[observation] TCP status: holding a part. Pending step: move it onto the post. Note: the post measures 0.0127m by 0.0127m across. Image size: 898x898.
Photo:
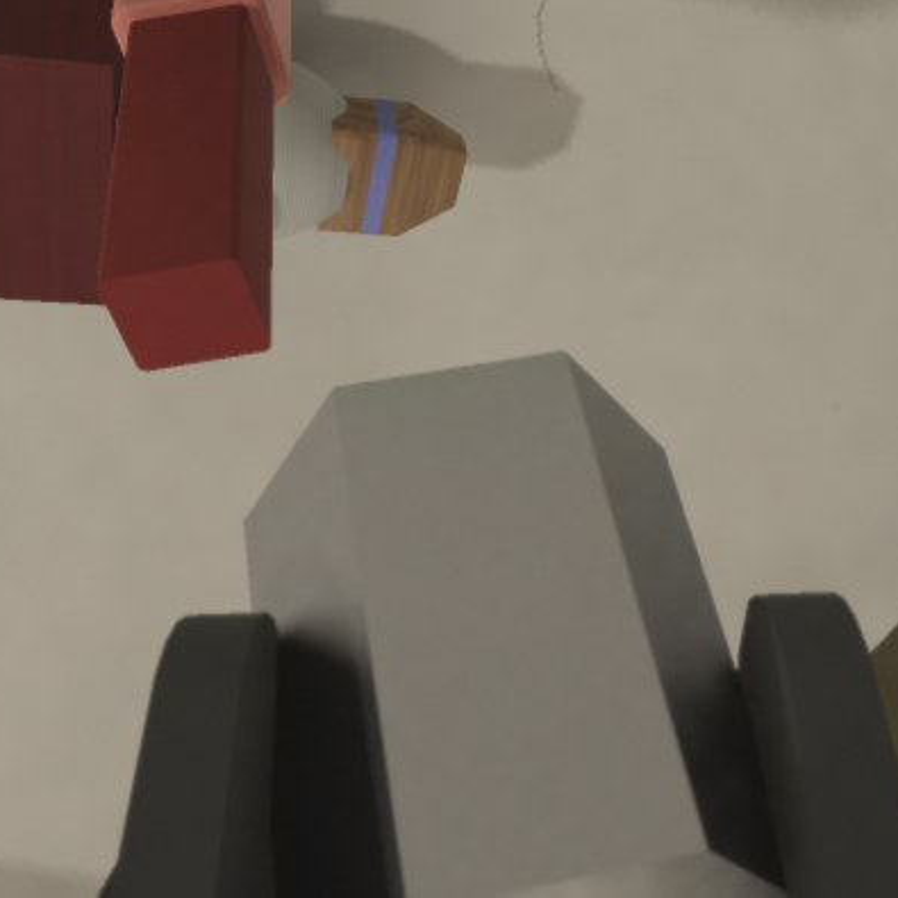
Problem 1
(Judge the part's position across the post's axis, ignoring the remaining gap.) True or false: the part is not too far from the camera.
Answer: True

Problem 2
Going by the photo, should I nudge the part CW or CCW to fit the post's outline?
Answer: Nudge it 6.6° CCW.

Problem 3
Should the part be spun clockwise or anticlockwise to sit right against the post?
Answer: anticlockwise

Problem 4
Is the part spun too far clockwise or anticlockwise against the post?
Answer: clockwise

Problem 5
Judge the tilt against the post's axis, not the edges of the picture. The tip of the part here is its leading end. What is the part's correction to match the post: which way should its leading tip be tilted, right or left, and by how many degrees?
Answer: Right, 5.2 degrees

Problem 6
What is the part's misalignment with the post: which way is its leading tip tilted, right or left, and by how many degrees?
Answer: Left, 5.2 degrees

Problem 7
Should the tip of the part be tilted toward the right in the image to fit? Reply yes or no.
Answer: yes

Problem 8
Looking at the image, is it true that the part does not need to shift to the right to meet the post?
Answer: Yes

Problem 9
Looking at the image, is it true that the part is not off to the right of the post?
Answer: No

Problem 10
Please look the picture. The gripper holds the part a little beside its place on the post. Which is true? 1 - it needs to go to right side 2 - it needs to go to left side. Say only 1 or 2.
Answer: 2
